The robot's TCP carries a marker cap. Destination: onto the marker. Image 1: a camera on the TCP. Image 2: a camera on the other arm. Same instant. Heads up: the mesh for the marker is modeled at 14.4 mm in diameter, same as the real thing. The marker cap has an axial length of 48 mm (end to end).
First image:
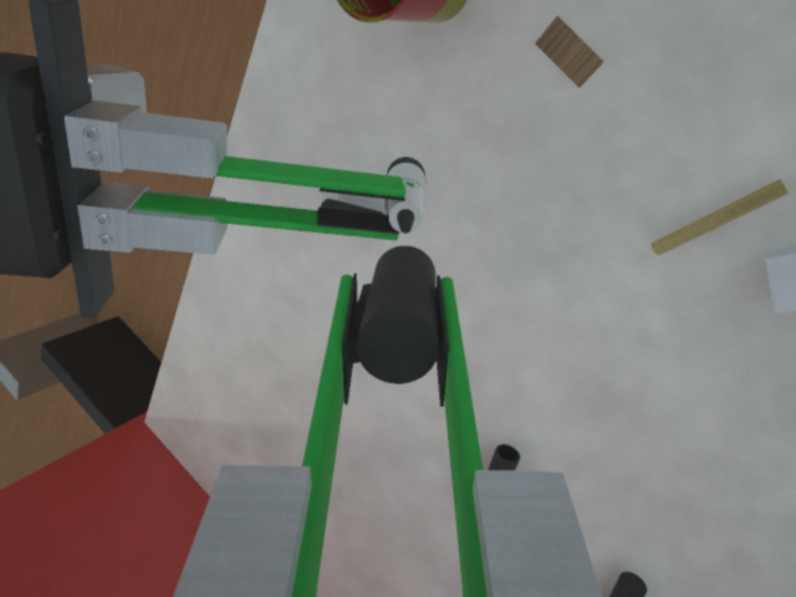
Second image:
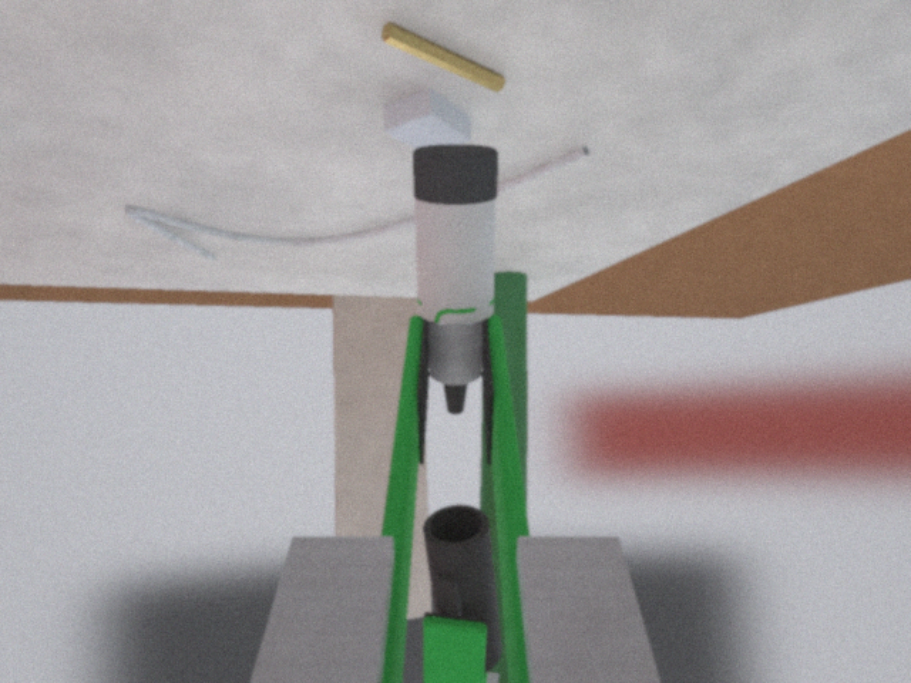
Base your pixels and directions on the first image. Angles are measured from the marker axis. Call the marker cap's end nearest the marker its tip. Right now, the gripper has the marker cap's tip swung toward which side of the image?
Right

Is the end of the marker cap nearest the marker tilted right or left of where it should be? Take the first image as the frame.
right

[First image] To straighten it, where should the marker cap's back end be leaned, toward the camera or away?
It should be leaned away from the camera.

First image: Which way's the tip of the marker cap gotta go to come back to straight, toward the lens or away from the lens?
Toward
